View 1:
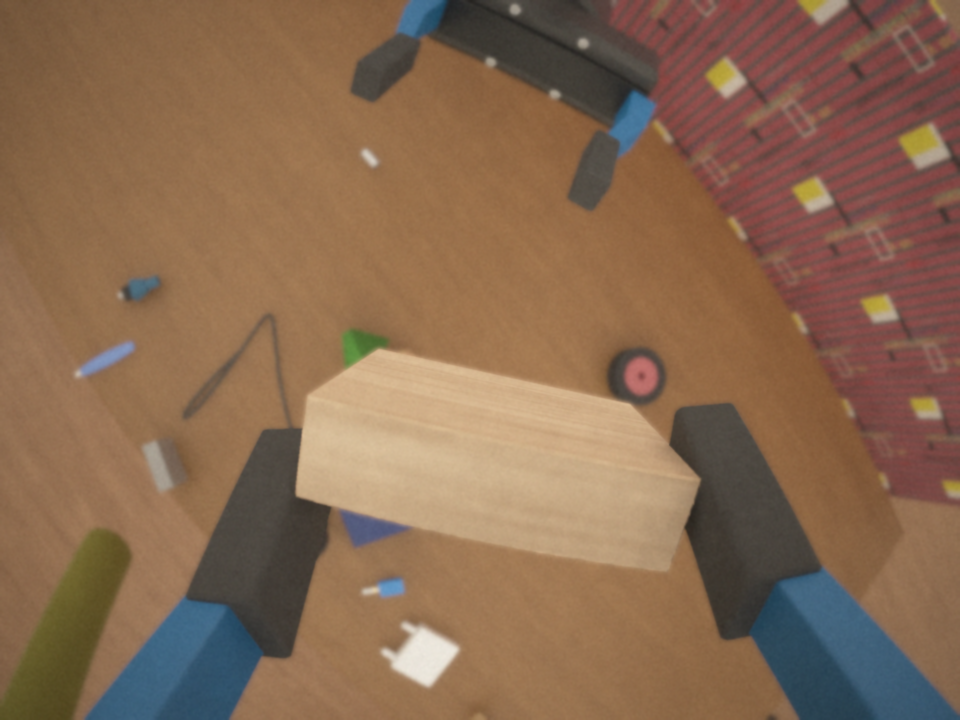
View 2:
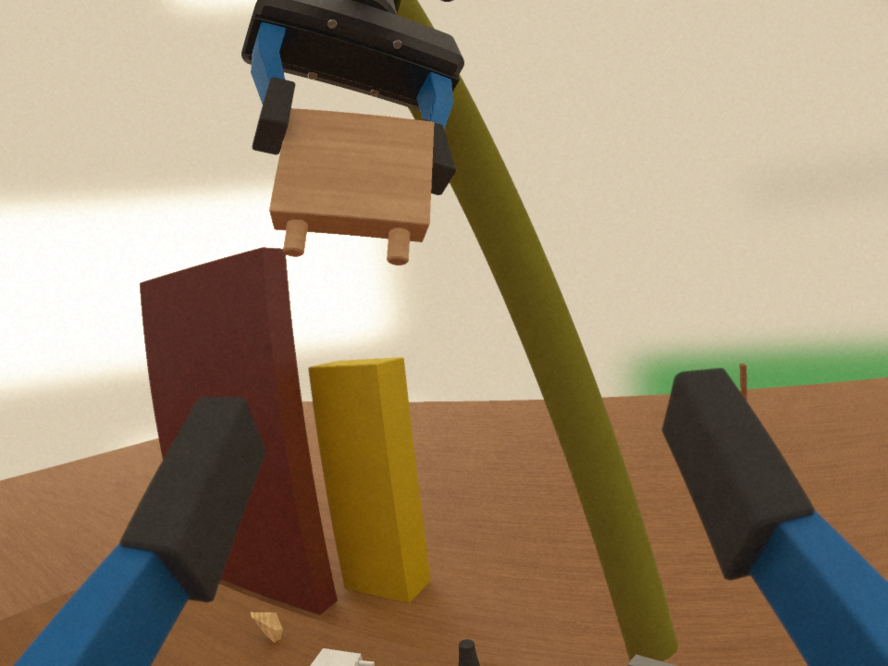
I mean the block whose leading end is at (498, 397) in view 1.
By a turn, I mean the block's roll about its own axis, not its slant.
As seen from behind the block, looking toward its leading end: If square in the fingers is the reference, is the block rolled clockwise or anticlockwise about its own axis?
clockwise
